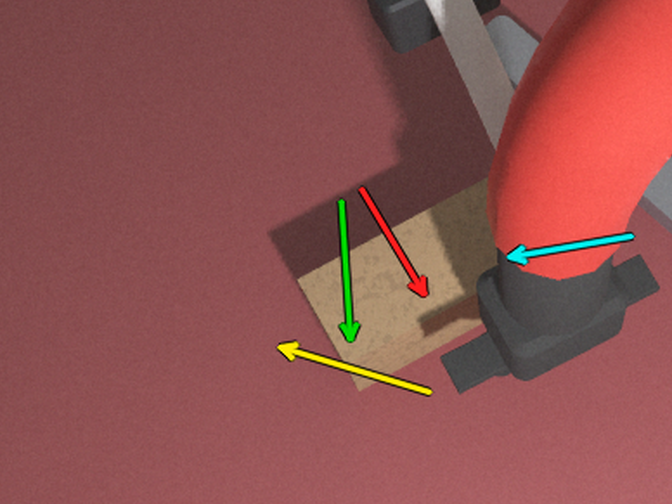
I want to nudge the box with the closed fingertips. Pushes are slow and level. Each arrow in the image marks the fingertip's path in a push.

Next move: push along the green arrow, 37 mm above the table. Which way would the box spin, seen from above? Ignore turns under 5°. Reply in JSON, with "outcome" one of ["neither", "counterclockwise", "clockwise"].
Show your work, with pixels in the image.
The push goes from (341, 201) to (350, 338).
In the image, it goes mostly down.
The center of mass is at (422, 286). Projected to the push's height, it's at (419, 275).
The push's line passes left of the center of mass.
Pushing down, left of the center of mass, turns it counterclockwise.
Answer: {"outcome": "counterclockwise"}
